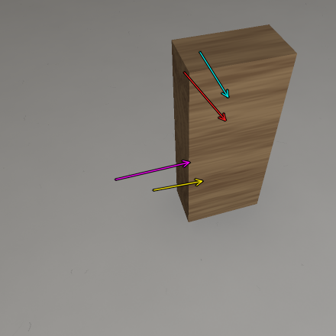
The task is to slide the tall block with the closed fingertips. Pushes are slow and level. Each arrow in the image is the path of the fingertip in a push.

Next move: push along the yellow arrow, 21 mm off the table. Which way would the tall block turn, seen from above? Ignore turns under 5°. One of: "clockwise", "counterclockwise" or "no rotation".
no rotation

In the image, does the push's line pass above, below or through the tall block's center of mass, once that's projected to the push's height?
Through it

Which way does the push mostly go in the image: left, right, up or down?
right

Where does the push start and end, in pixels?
From (153, 190) to (202, 181)
